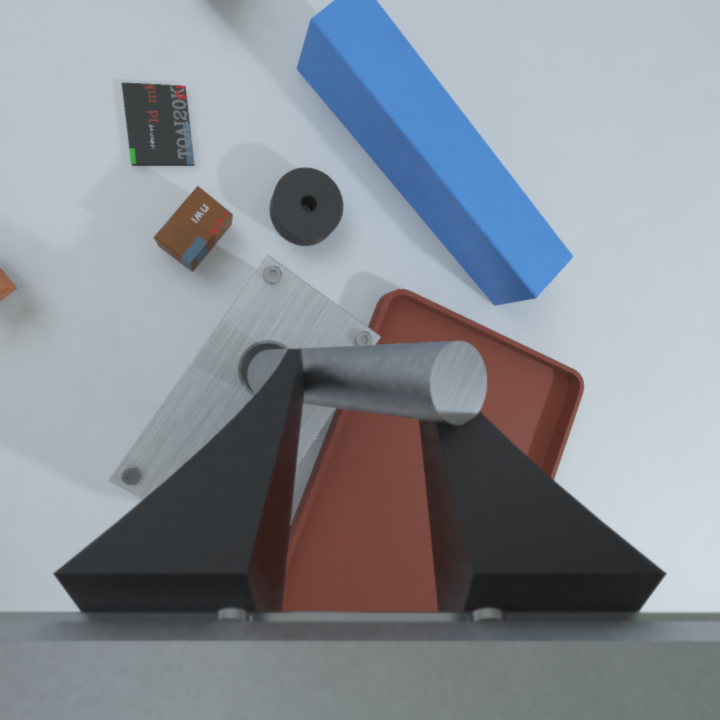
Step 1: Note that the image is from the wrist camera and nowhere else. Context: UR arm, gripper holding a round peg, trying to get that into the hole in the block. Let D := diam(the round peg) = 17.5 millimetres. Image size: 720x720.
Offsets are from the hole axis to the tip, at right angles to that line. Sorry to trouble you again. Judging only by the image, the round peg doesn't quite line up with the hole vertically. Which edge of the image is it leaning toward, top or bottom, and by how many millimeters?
Bottom, 1.4 mm
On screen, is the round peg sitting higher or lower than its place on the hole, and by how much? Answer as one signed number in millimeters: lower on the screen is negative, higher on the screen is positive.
-1.4 mm
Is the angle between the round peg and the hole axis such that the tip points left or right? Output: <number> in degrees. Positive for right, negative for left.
-20
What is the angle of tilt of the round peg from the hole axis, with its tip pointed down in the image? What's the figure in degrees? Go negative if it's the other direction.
1
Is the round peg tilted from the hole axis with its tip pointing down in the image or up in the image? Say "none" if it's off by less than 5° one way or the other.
none
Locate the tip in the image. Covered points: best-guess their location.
[270, 374]
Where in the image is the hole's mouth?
[268, 369]
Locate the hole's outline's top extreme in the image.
[268, 343]
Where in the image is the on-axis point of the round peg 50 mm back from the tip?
[353, 378]
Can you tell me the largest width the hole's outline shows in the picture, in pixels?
54 px
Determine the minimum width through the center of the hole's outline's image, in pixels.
53 px
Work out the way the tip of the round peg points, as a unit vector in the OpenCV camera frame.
[-0.60, 0.00, 0.80]
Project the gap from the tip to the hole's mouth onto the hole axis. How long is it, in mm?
Hard to tell from nearly end-on: roughly 0 to 12 mm. A look from the side would help.
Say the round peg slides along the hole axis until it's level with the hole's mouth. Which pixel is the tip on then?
[268, 373]
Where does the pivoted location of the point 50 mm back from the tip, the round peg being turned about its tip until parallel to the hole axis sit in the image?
[292, 381]
